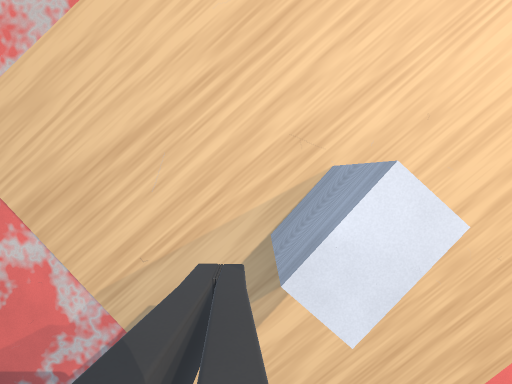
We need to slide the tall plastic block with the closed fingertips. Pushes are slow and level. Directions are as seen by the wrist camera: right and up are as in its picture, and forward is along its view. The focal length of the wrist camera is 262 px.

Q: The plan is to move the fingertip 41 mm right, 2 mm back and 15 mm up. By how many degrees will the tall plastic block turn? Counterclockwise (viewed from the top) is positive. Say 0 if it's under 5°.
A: 0

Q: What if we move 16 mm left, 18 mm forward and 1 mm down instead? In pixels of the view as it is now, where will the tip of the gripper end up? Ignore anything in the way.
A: (193, 278)

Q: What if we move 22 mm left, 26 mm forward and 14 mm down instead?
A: (187, 296)
